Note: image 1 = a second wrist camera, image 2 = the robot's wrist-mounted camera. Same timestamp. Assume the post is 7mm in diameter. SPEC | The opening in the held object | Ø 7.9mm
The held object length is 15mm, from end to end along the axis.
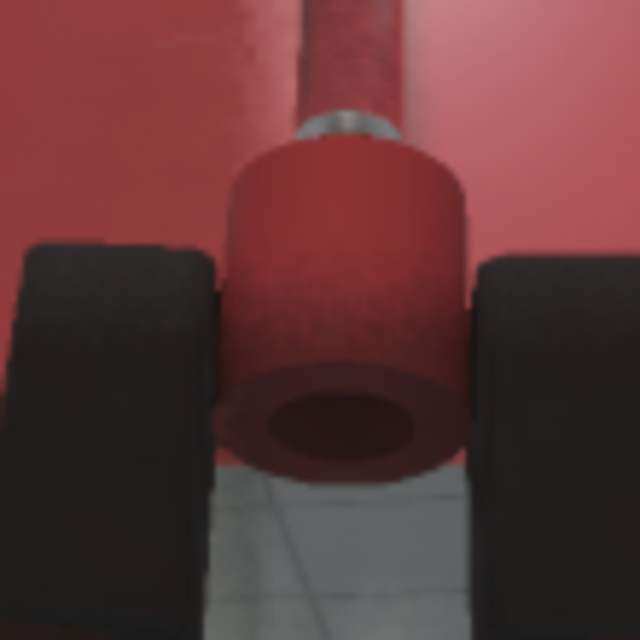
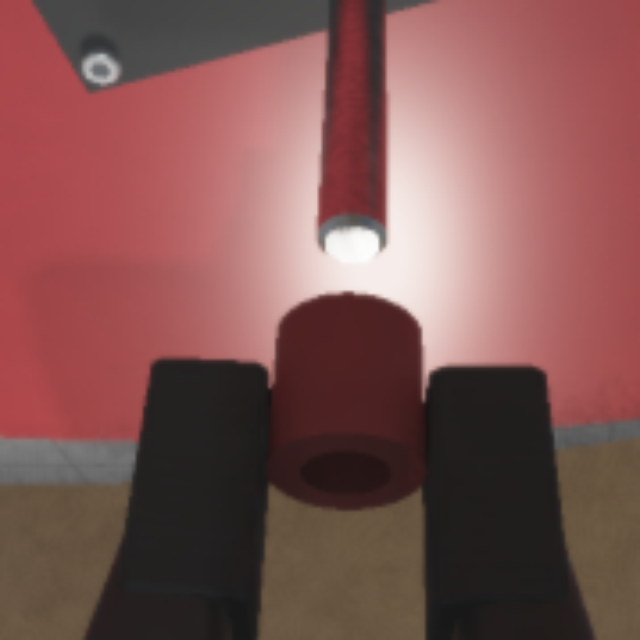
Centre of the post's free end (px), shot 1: [348, 156]
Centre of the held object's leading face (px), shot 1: [347, 204]
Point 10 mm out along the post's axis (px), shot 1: [345, 286]
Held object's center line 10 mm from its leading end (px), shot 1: [344, 347]
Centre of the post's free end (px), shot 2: [352, 245]
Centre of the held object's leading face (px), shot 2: [349, 335]
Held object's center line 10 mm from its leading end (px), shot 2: [347, 424]
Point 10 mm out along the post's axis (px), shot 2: [350, 327]
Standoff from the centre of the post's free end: 7.4 mm
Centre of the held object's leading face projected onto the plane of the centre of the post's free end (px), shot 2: [350, 276]
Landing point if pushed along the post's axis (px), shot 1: [350, 108]
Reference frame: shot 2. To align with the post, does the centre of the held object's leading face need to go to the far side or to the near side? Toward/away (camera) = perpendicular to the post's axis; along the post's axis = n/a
Near side
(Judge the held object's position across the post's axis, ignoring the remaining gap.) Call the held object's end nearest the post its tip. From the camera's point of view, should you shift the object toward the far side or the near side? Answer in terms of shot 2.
The near side
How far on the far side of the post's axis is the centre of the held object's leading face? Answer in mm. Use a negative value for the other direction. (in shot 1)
-4.7
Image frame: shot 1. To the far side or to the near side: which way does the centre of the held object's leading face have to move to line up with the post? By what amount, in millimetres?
4.7 mm to the far side
